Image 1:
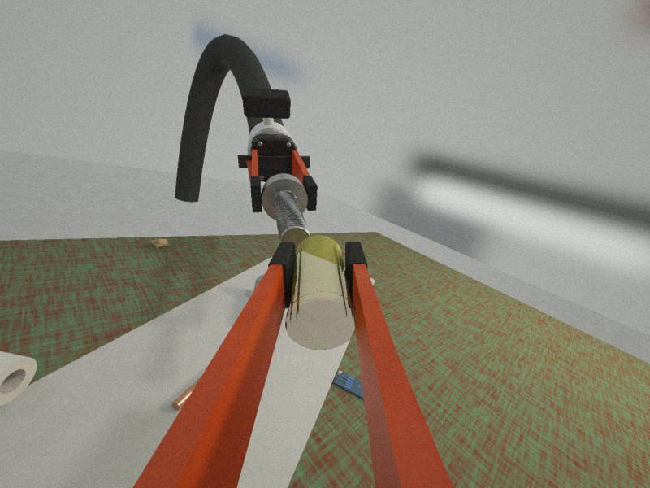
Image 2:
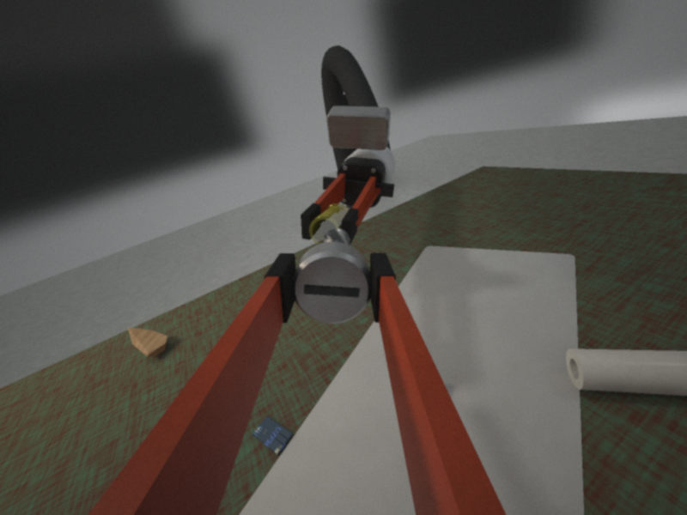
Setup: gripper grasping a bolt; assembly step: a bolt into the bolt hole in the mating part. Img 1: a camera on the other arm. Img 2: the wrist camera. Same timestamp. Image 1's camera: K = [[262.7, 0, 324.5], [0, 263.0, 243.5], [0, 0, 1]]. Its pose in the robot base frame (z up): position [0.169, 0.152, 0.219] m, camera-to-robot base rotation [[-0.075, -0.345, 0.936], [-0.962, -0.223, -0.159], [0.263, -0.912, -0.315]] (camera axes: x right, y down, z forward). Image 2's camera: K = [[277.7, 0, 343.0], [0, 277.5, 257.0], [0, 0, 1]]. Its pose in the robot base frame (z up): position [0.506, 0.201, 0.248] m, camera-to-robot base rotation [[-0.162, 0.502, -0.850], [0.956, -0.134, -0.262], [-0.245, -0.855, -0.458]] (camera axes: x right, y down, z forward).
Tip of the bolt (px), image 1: (295, 240)
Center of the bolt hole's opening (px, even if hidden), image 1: (318, 255)
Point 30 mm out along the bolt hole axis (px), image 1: (317, 231)
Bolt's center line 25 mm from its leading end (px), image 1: (291, 223)
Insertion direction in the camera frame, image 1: [0.05, 0.50, -0.86]
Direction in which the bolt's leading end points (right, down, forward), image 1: [0.22, 0.51, -0.83]
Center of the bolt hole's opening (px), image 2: (324, 232)
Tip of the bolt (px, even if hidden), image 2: (336, 240)
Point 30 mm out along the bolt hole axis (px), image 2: (314, 242)
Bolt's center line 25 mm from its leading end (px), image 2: (335, 251)
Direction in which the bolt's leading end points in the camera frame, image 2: [0.00, -0.34, 0.94]
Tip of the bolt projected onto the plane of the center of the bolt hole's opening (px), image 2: (341, 234)
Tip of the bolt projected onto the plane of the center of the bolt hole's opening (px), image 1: (294, 256)
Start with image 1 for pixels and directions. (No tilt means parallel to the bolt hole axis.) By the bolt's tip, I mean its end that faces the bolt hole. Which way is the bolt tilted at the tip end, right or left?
Right
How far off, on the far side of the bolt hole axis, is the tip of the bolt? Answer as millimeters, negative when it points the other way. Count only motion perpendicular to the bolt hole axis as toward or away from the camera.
1
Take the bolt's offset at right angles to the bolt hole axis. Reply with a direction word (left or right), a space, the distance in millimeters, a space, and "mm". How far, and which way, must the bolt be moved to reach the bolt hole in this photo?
right 14 mm
